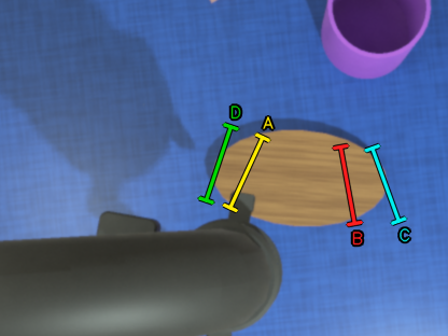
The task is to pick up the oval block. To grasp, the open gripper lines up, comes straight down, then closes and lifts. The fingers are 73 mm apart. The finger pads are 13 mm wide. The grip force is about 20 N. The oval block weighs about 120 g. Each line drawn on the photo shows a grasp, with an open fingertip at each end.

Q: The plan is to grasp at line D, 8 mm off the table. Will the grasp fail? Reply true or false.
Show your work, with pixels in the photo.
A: Open fingertips: (206, 200) and (230, 126)
Way in: clear.
The fingers overlap it by 10 mm from their tips.
They meet a corner or a slope.
That's too steep for friction to hold.
Answer: true
